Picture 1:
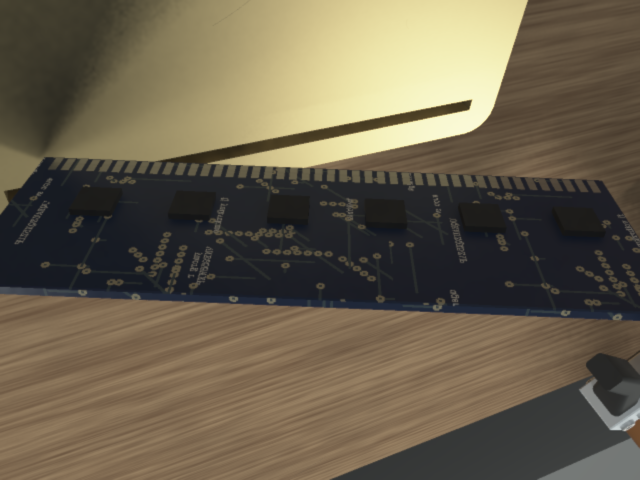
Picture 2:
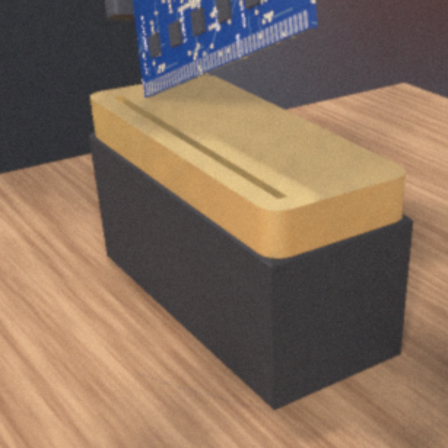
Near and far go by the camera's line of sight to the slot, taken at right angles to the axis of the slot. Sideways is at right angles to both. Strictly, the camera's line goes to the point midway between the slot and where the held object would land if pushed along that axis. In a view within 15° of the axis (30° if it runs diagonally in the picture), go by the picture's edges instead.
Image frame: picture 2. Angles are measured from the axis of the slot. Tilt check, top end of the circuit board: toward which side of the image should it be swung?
Right

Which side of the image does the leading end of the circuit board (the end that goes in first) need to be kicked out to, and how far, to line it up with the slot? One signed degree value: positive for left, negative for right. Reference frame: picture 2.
3°

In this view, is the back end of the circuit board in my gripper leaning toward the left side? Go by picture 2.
Yes

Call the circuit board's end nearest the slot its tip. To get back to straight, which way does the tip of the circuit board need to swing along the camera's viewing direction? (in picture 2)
Away from the camera

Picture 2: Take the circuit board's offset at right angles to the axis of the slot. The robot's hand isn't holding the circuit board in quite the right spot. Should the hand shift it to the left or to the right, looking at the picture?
It should shift it to the left.

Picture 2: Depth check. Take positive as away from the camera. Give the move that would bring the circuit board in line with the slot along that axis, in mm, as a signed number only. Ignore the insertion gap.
-0.9
